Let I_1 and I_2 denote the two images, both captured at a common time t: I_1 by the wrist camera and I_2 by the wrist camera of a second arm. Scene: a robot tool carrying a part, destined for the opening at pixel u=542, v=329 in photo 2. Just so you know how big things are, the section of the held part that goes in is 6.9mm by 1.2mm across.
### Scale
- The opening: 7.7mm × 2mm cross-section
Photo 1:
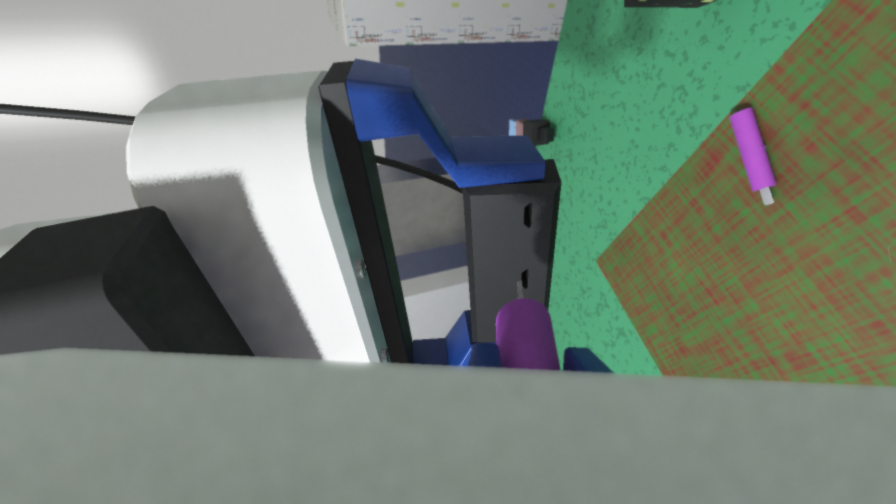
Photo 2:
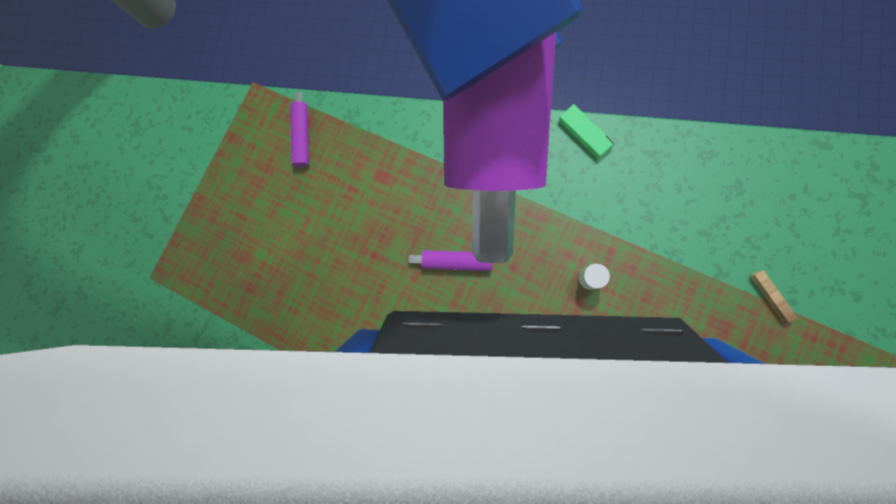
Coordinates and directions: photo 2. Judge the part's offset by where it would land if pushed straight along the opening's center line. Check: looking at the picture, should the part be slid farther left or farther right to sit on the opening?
Farther right

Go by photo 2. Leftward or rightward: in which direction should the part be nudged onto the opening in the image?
Rightward

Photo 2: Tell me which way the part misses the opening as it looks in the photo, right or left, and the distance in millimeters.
Left, 9.3 millimeters

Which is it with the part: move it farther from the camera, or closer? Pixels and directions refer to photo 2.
Move it farther from the camera, 4.1 mm.

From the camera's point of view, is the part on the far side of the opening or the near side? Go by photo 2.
The near side
